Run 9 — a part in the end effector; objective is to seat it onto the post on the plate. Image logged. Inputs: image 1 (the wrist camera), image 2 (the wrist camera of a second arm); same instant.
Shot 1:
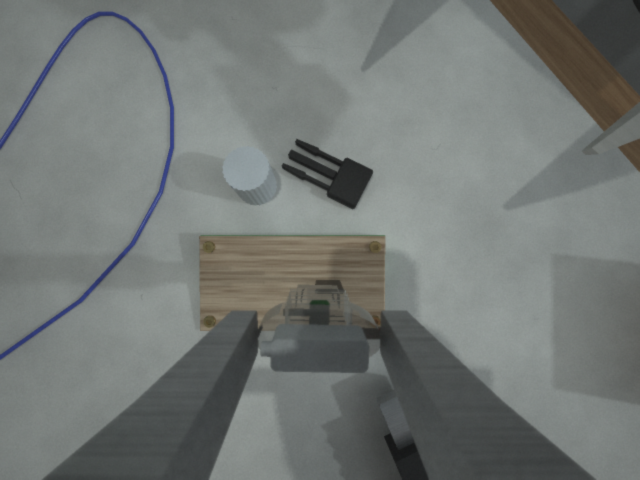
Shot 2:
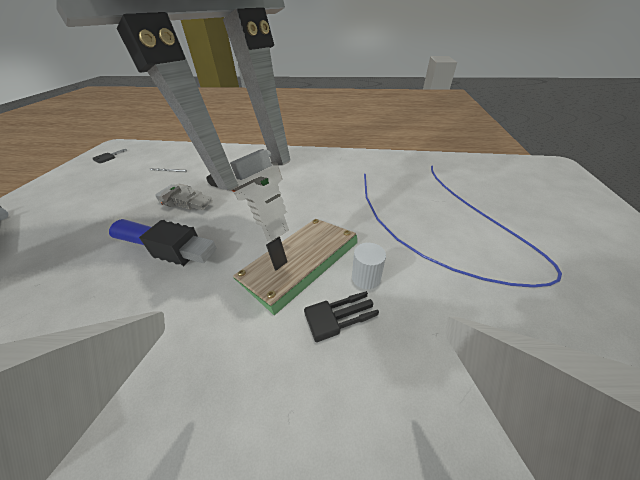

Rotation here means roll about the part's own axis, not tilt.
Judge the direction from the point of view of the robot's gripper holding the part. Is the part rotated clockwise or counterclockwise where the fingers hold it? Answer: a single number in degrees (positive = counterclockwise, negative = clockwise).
-2
